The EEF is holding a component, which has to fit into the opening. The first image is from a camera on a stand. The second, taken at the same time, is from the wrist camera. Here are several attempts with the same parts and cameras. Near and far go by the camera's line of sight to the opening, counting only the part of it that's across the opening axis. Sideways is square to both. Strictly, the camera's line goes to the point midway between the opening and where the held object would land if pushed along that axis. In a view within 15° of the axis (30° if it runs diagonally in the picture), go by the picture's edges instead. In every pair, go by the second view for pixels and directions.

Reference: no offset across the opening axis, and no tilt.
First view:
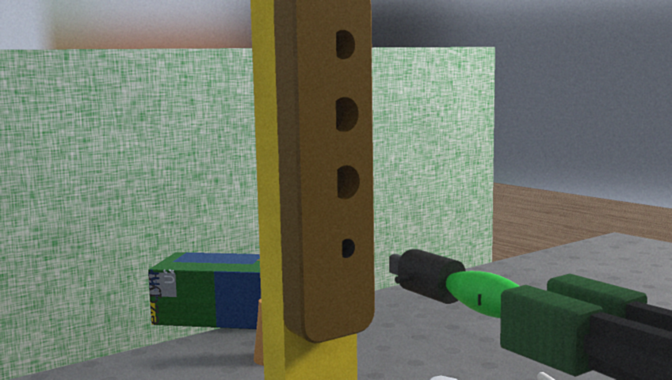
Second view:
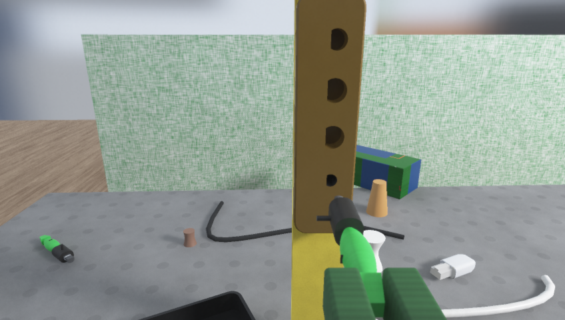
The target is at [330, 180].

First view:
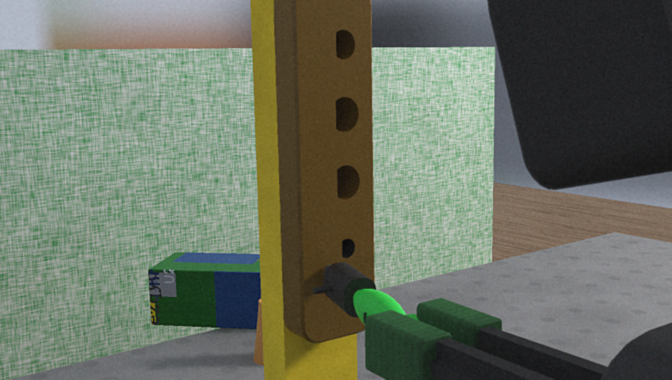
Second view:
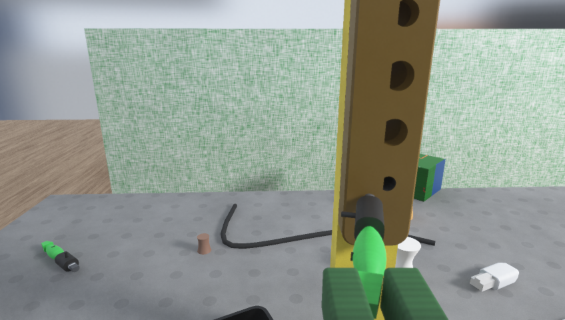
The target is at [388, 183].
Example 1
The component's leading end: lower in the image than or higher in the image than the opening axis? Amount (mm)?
lower, 7.7 mm
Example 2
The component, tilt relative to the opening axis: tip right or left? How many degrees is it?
right, 13°
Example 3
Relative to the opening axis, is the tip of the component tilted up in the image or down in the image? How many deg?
up, 2°
